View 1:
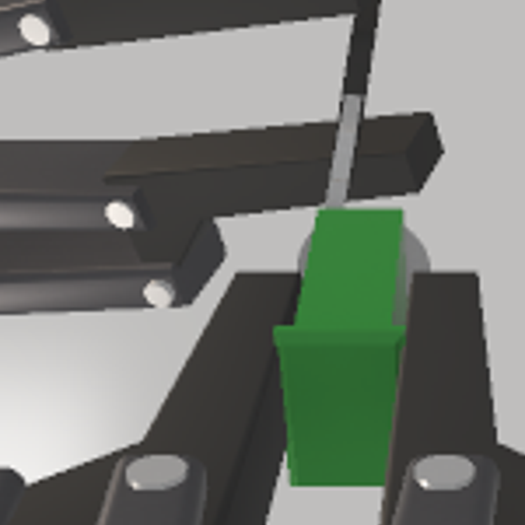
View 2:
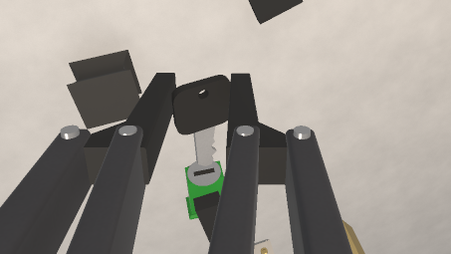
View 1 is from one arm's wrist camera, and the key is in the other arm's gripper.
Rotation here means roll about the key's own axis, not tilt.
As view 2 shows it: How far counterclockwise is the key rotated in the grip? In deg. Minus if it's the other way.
25
